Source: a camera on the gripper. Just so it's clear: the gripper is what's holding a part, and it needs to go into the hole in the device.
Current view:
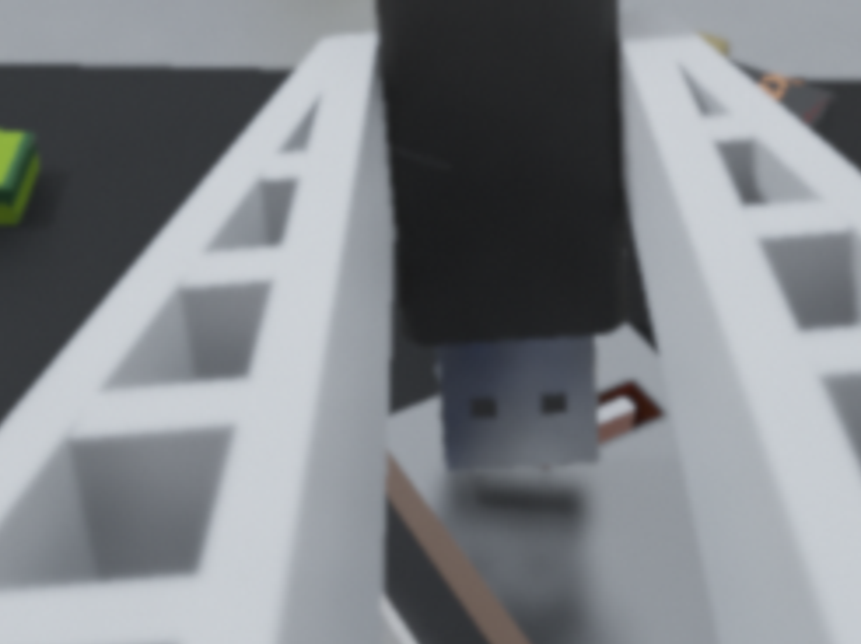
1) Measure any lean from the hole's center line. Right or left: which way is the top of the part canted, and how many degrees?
Left, 7.0 degrees

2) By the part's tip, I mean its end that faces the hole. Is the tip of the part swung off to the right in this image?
Yes.

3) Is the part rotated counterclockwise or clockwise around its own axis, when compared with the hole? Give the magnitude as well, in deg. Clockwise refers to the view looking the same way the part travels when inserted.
29.8° clockwise

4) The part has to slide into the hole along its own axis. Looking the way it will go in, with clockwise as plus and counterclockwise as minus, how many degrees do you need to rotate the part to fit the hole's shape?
-29.8°

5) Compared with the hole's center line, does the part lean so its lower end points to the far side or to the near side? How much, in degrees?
10.5° to the near side

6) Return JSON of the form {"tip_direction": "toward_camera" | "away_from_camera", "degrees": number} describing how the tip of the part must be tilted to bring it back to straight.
{"tip_direction": "away_from_camera", "degrees": 10.5}

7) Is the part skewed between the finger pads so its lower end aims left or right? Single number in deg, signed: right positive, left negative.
-1.8

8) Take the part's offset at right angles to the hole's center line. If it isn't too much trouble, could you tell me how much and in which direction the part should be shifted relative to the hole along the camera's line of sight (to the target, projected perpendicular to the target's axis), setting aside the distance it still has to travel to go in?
7 mm away from the camera

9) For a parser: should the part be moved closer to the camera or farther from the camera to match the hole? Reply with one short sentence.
It should be moved farther from the camera.

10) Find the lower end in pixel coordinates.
(520, 452)

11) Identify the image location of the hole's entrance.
(589, 423)

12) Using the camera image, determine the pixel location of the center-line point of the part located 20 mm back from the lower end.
(508, 221)

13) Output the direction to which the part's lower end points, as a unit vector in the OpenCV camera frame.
[0.05, 0.94, 0.33]

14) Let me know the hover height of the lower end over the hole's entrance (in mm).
3

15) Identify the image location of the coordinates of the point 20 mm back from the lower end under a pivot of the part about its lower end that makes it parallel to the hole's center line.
(537, 250)

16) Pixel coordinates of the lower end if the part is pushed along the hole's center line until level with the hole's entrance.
(518, 477)

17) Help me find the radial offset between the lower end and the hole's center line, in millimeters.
9
